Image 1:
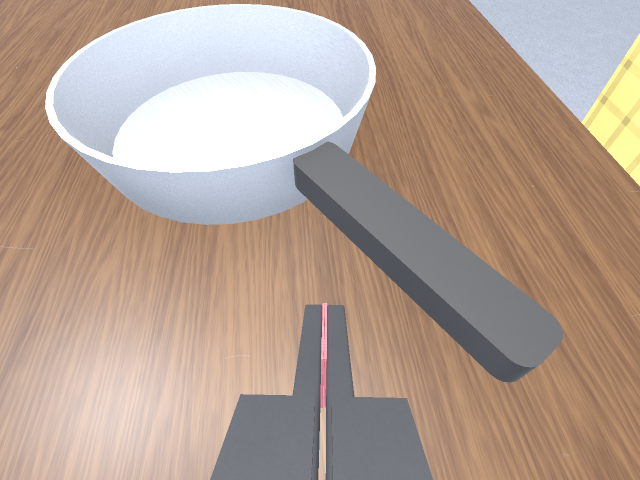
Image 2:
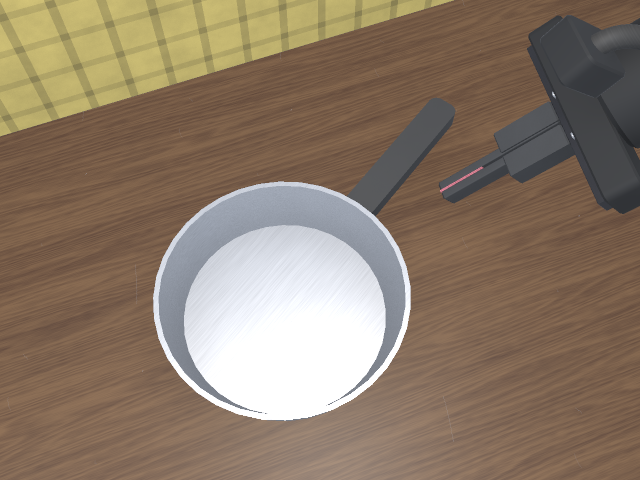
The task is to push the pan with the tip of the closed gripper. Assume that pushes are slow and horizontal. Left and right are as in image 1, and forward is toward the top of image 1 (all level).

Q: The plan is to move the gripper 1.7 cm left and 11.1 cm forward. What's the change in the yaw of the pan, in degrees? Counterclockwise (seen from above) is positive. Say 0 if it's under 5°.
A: 17
